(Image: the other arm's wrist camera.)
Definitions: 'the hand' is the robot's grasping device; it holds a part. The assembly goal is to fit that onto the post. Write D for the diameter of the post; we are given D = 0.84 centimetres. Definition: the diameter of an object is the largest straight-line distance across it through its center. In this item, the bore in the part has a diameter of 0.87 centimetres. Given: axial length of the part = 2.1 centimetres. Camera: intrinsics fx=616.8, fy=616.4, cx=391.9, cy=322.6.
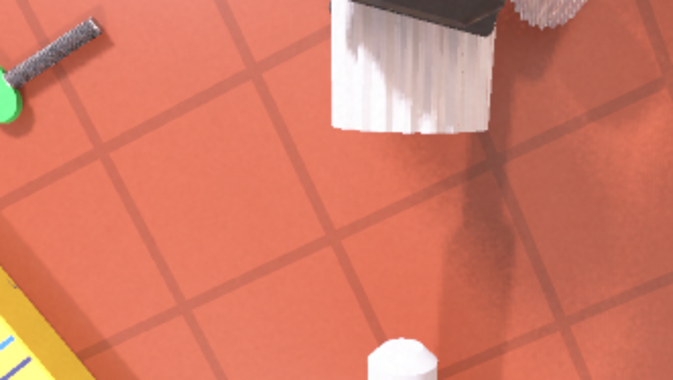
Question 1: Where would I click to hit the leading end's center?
x=409, y=127
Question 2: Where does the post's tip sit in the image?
x=403, y=346
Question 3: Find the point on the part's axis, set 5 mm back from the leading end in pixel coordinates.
x=411, y=77
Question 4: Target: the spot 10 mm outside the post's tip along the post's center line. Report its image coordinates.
x=405, y=265
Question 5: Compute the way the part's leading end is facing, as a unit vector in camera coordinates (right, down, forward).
[-0.02, 0.93, 0.36]
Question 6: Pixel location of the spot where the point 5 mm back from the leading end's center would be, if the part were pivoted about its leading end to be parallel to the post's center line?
x=411, y=77
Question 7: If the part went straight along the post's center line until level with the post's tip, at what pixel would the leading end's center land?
x=403, y=341
